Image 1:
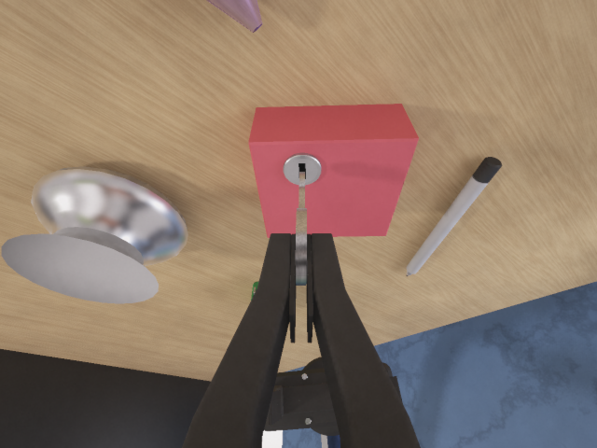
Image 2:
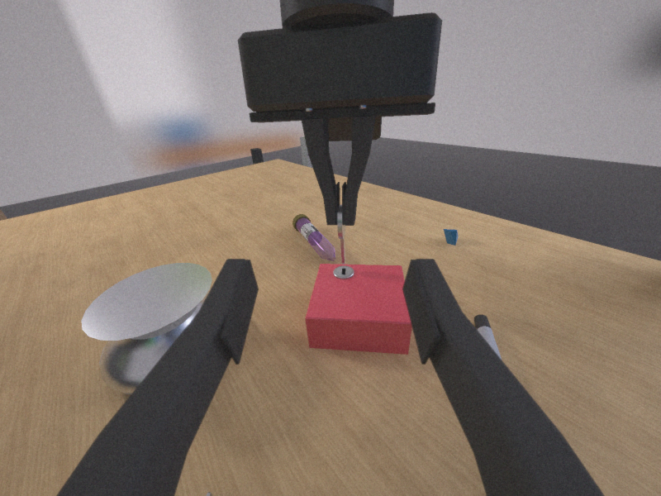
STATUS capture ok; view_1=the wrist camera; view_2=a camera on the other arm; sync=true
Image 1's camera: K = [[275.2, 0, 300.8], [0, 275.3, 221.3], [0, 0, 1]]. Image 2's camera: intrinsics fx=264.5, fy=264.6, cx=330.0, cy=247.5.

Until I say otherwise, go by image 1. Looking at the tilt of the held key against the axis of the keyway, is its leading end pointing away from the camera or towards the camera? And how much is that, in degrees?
0 deg

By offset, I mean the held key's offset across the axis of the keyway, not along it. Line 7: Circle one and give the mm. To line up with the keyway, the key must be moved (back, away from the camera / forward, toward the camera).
Back, away from the camera, 4 mm

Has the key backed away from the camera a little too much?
No
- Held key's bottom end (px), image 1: (302, 173)
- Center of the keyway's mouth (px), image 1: (302, 171)
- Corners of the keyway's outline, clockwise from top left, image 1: (298, 163), (305, 163), (305, 178), (299, 179)
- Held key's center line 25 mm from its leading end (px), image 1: (301, 214)
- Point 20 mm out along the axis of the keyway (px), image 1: (302, 200)
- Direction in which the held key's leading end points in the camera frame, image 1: [0.01, -0.76, 0.65]
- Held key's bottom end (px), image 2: (343, 263)
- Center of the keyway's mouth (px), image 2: (343, 271)
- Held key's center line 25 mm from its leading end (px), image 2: (342, 238)
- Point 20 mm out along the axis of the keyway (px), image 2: (342, 252)
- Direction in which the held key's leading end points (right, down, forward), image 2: [0.07, 0.85, 0.52]
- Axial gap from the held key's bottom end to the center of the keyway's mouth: 6 mm
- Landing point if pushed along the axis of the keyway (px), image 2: (344, 269)
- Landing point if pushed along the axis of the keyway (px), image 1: (302, 165)
